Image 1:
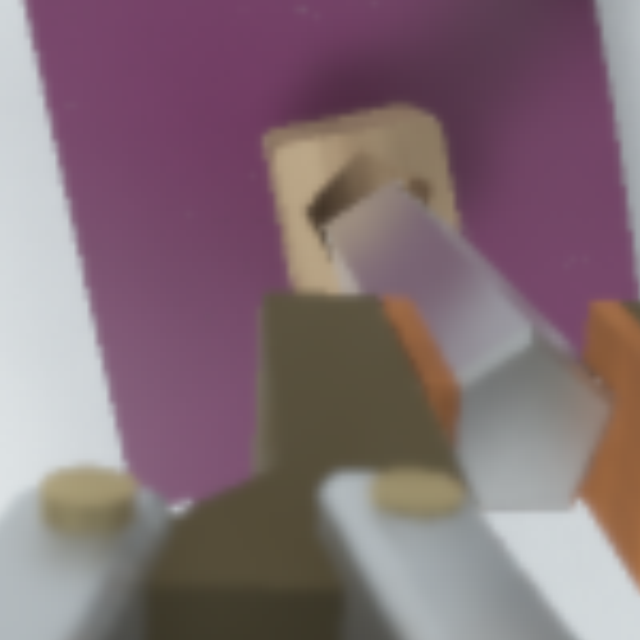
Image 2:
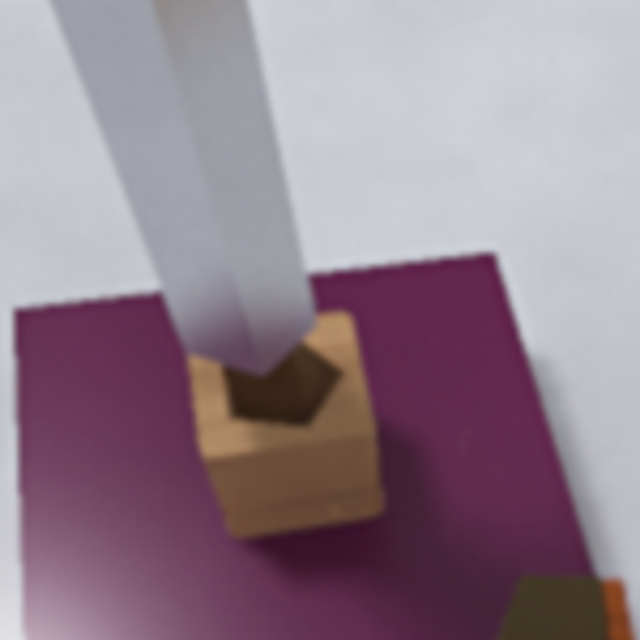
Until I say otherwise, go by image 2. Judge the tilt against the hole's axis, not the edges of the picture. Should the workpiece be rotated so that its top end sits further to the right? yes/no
yes
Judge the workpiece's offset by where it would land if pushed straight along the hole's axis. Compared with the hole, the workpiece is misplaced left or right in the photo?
Left
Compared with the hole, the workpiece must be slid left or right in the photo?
Right
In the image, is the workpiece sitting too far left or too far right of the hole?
Left
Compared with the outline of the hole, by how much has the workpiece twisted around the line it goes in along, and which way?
Clockwise, 13°.
